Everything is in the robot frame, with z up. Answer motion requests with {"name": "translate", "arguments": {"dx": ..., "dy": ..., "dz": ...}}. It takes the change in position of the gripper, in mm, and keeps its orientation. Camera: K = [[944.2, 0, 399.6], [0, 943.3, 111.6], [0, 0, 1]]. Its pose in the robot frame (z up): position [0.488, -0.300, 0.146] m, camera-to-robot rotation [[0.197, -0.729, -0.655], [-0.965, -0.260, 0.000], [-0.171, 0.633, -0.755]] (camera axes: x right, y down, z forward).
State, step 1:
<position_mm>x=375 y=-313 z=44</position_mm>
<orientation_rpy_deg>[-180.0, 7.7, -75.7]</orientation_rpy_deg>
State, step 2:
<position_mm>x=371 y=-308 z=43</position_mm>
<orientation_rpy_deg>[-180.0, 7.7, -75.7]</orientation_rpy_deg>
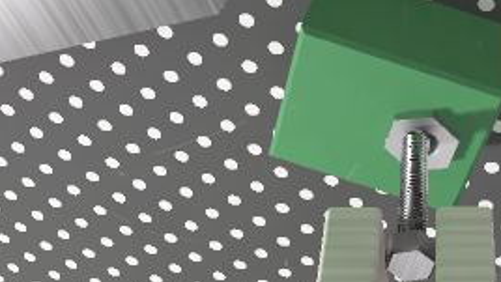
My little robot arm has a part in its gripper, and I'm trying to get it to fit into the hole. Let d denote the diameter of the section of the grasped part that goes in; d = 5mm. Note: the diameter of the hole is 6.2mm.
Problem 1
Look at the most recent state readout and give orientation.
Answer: [-180.0, 7.7, -75.7]
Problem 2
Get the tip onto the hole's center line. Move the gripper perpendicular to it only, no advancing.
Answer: {"name": "translate", "arguments": {"dx": -1, "dy": -1, "dz": 0}}
